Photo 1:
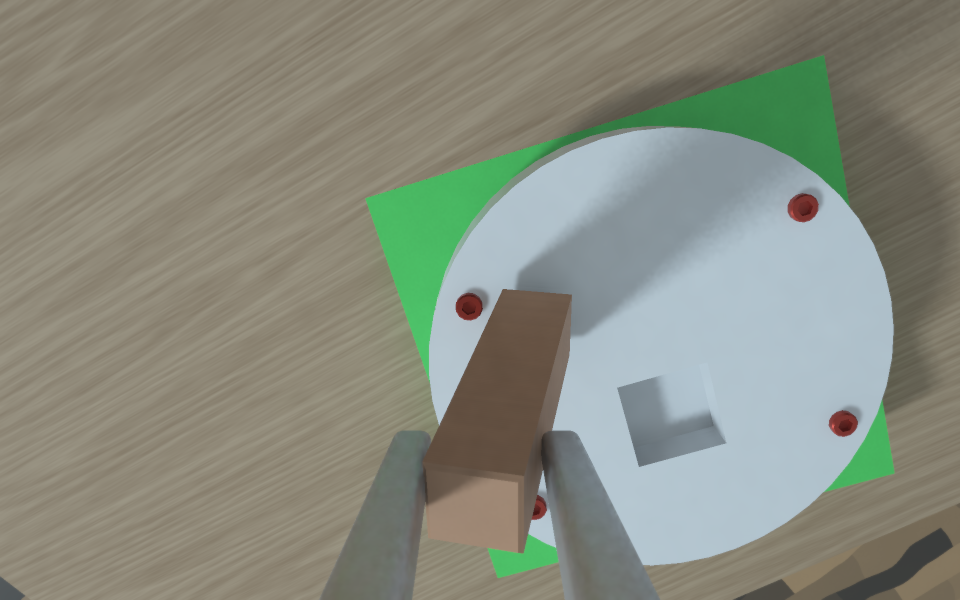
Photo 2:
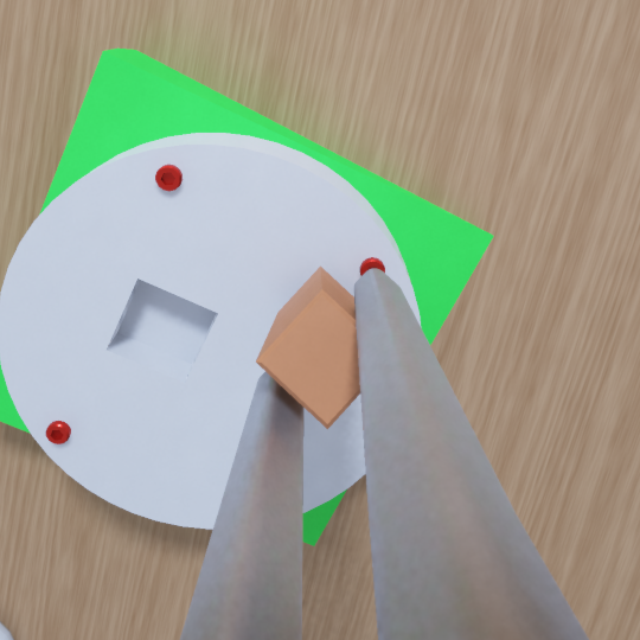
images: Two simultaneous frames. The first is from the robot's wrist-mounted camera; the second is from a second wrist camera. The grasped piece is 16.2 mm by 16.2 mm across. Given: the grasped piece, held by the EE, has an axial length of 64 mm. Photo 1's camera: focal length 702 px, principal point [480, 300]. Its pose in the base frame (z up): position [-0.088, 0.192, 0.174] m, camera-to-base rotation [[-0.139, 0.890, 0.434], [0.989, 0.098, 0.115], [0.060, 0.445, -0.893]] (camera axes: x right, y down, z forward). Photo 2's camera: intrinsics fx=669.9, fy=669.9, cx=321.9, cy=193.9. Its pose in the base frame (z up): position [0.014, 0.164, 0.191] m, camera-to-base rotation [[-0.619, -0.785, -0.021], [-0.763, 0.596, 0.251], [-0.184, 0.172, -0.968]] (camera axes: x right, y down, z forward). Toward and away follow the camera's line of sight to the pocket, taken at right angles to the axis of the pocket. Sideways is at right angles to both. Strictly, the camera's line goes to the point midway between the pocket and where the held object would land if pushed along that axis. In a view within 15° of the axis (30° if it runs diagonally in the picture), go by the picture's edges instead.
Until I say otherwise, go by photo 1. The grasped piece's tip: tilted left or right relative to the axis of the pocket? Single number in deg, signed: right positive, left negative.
+17
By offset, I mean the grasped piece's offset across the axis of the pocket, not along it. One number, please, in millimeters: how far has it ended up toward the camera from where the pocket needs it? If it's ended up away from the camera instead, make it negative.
+39 mm
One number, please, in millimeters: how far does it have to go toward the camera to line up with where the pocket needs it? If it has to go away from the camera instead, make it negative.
-39 mm
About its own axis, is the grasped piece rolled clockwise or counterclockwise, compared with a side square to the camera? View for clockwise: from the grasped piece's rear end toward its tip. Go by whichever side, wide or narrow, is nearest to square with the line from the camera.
Counterclockwise
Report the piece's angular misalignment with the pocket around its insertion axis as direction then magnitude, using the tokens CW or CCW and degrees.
CW 17
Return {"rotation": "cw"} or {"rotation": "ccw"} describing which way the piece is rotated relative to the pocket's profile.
{"rotation": "cw"}
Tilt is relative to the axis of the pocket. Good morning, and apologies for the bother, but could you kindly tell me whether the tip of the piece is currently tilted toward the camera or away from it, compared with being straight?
Toward
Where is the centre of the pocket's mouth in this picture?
[672, 415]
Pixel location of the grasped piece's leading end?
[537, 320]
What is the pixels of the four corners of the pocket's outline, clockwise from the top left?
[617, 387], [707, 362], [726, 443], [638, 467]
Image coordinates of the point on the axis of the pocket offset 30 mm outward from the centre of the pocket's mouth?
[710, 475]
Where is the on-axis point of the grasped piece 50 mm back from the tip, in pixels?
[492, 454]
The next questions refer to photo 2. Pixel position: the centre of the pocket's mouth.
[161, 331]
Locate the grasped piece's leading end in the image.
[322, 309]
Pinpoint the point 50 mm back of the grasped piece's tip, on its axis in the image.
[324, 344]
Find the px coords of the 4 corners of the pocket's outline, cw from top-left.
[137, 278], [218, 313], [185, 382], [106, 350]
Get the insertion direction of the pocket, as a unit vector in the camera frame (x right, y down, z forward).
[0.00, -0.26, 0.96]
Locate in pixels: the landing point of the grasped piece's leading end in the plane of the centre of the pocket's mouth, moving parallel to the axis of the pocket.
[322, 304]
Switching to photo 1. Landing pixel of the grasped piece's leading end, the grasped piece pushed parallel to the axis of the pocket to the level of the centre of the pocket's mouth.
[536, 316]
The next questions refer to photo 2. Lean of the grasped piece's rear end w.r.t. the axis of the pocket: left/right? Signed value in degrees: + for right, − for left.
-4
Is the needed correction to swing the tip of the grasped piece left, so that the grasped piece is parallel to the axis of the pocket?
Yes
